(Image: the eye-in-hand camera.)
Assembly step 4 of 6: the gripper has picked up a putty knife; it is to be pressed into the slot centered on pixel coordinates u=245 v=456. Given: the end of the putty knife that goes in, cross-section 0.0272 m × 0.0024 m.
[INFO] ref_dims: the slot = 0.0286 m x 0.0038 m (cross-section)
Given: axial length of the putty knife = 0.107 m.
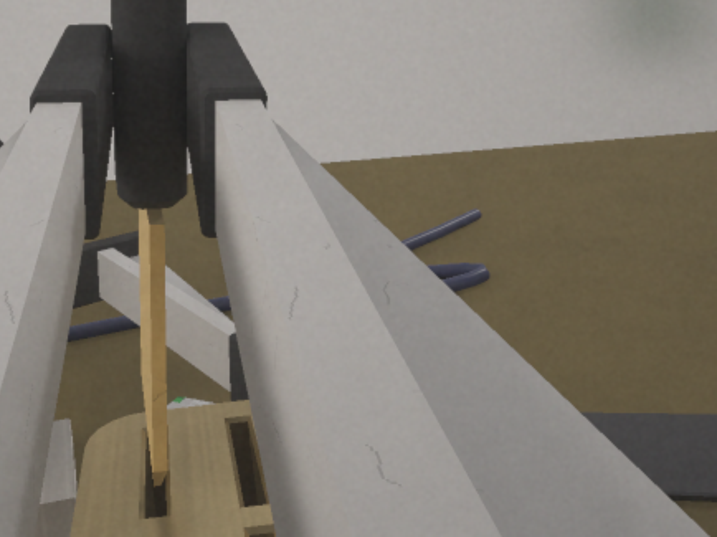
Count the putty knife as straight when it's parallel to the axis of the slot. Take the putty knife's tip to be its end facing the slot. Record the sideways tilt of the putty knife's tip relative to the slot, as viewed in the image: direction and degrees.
Left, 6°
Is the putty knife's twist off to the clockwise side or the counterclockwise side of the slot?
counterclockwise
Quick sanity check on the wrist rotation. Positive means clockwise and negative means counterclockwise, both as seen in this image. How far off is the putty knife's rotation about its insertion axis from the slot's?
-4°
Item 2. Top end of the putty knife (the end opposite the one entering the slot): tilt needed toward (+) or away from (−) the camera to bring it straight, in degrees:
-11°
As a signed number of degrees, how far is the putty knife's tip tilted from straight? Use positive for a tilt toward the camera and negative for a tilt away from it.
-11°
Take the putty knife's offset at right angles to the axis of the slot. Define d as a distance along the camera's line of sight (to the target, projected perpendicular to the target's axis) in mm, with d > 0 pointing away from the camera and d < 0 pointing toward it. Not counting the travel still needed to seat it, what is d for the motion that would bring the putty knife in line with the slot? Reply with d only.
-1.0
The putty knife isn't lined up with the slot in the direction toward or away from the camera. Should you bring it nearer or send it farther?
Nearer
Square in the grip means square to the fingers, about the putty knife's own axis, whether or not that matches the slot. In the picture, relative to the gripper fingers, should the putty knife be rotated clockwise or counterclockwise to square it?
It should be rotated clockwise.
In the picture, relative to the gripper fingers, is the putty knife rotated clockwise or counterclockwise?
It's rotated counterclockwise.
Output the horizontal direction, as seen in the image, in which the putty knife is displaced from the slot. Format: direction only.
left
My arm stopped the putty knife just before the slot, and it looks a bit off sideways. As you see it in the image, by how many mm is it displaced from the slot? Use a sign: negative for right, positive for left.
+16.6 mm
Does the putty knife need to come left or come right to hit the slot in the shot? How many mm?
Right, 16.6 mm
